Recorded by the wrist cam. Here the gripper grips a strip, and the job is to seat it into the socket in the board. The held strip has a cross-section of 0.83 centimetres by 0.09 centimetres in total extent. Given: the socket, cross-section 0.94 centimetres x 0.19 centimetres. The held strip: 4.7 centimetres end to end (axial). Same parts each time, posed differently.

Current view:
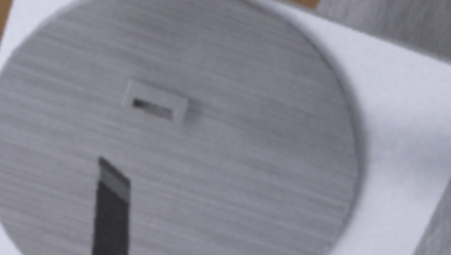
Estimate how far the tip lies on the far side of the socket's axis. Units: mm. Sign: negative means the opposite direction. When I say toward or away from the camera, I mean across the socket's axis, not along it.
2
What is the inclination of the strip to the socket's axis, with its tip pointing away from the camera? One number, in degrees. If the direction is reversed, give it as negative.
-1
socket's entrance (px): (153, 109)
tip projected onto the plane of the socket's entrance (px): (127, 112)
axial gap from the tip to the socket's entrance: 28 mm

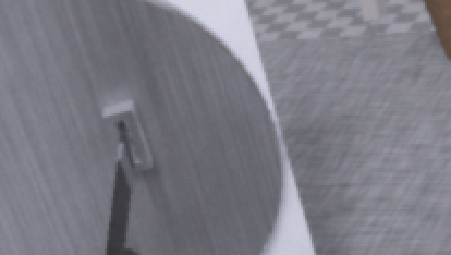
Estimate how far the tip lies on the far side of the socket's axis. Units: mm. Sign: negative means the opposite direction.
0
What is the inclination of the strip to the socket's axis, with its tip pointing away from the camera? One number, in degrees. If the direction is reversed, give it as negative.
-9
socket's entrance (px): (127, 143)
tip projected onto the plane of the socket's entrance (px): (128, 142)
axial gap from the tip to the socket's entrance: 3 mm

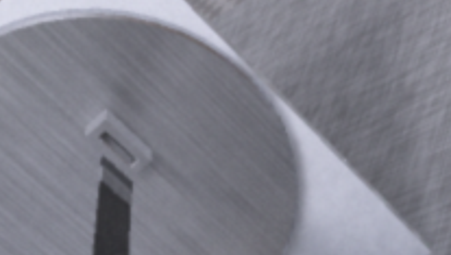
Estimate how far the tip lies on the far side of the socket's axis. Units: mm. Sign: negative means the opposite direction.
0
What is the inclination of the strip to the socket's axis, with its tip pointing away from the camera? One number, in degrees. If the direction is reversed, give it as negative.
0
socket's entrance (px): (118, 149)
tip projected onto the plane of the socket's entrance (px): (118, 149)
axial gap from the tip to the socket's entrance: 9 mm

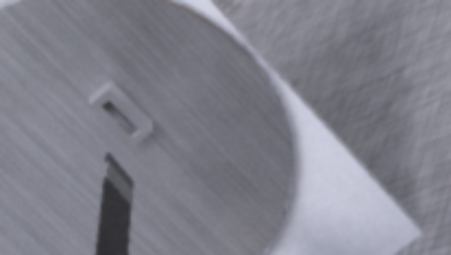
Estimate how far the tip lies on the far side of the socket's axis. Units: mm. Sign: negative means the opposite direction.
2
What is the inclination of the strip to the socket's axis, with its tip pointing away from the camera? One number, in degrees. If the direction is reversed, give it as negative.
-2
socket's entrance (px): (120, 118)
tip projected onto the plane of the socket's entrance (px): (124, 125)
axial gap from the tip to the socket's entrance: 20 mm

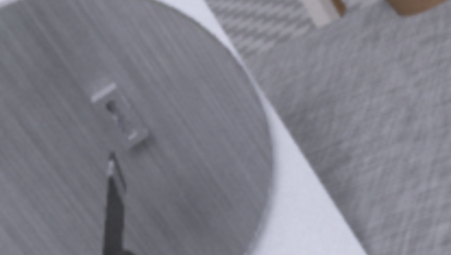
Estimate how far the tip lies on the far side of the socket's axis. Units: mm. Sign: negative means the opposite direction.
1
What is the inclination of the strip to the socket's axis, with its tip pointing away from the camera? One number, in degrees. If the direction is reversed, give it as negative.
-8
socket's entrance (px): (120, 119)
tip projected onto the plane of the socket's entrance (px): (111, 126)
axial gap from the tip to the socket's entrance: 29 mm

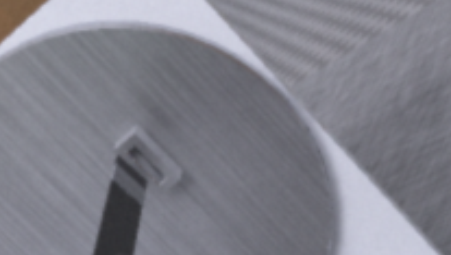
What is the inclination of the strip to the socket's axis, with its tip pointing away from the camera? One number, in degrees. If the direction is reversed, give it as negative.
-5
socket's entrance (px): (146, 165)
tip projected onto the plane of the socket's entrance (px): (133, 165)
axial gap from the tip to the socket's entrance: 2 mm

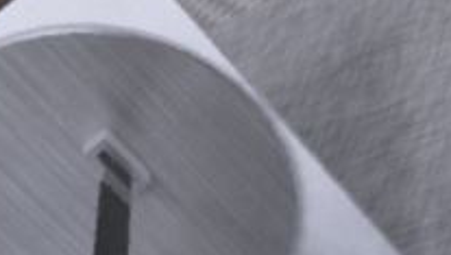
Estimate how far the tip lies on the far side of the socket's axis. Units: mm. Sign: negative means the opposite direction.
0
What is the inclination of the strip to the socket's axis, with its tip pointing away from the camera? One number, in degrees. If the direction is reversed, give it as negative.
0
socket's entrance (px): (116, 169)
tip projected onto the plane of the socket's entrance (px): (117, 168)
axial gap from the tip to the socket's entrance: 1 mm

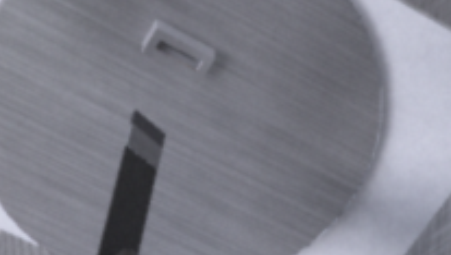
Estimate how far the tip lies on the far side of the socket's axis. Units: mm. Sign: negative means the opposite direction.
9
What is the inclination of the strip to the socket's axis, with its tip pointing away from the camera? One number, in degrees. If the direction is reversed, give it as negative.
-17
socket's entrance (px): (178, 55)
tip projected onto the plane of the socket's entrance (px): (150, 96)
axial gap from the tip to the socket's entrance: 12 mm
